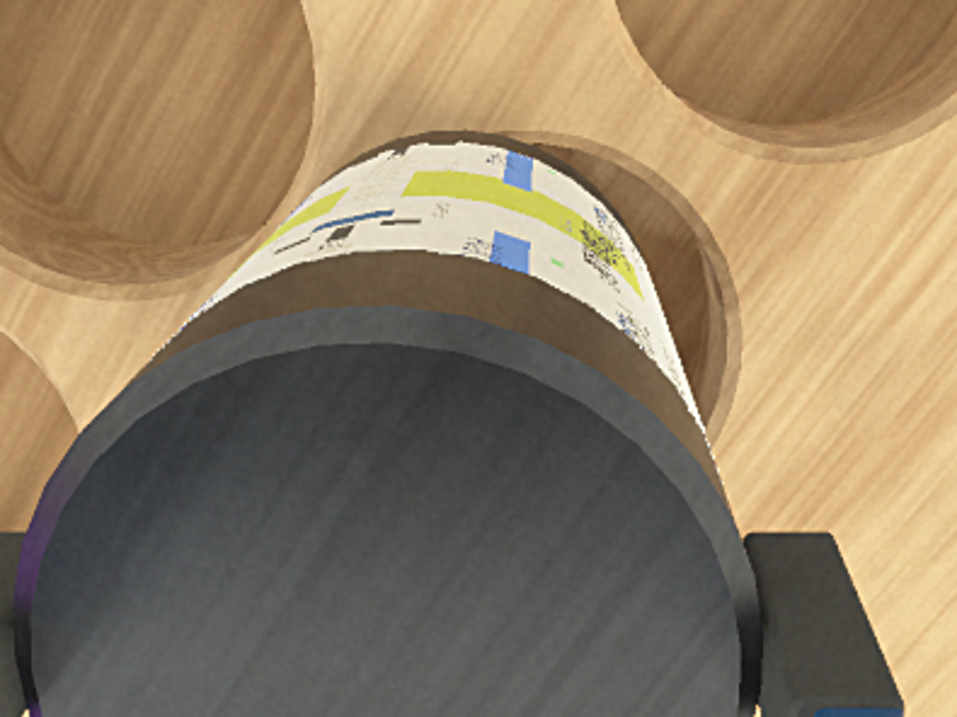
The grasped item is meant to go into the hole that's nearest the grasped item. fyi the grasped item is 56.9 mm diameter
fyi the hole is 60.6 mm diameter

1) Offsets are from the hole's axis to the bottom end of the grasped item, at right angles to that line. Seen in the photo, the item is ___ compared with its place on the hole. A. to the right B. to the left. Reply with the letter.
B
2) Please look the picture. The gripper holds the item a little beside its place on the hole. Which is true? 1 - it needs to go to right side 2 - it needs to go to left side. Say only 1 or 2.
1
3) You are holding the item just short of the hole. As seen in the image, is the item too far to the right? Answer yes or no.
No
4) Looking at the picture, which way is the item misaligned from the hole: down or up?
Up
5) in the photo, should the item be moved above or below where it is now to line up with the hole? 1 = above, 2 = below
2
